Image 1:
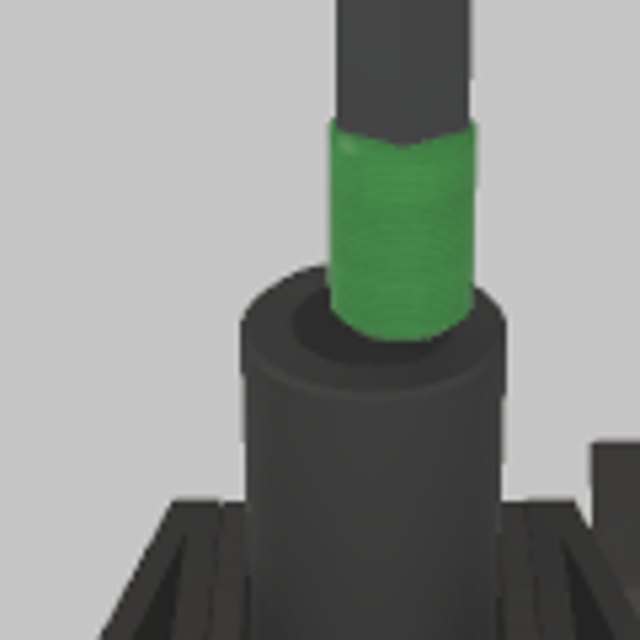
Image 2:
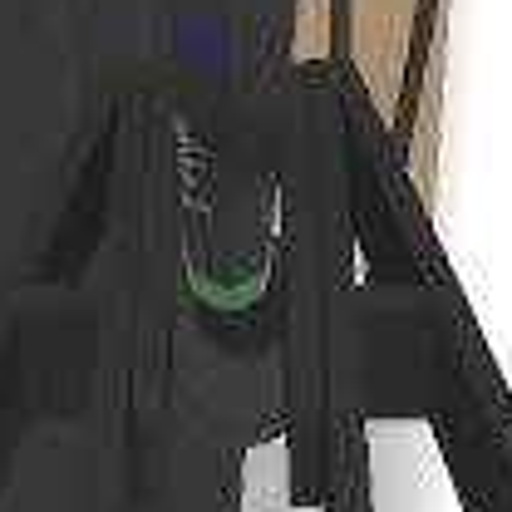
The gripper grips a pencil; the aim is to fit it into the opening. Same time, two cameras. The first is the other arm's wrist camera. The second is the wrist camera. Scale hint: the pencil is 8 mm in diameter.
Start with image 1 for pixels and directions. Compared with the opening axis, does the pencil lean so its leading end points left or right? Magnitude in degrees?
0 deg
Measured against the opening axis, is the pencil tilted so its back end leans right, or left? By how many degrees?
0 deg
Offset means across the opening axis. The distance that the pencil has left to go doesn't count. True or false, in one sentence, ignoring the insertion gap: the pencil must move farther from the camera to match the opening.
True, it must move farther from the camera.
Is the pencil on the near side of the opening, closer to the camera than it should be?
Yes
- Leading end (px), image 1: (401, 313)
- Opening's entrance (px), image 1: (373, 321)
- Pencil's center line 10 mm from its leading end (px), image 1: (402, 155)
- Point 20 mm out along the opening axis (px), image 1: (373, 0)
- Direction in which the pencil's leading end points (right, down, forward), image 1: [0.00, 0.84, 0.55]
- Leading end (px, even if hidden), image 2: (228, 269)
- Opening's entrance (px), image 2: (243, 306)
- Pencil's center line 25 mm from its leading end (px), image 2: (228, 221)
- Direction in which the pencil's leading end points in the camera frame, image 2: [-0.01, 0.32, 0.95]
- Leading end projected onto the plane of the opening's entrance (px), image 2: (228, 273)
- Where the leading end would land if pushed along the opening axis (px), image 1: (400, 351)
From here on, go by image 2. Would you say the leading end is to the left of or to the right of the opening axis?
Left
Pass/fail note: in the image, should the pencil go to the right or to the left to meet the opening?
To the right
